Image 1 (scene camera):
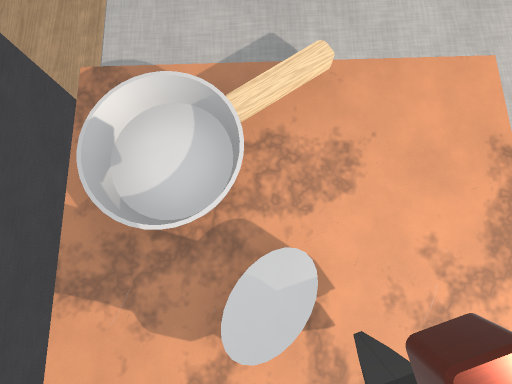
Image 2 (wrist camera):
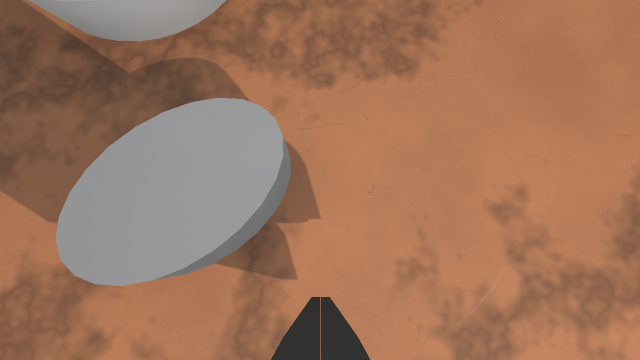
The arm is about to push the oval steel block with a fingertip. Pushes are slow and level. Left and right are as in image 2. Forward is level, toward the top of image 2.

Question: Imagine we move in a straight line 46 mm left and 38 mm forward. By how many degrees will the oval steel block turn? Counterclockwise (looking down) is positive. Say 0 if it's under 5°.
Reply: 0

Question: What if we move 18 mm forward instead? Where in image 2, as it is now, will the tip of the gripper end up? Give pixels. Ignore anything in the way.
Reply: [320, 261]
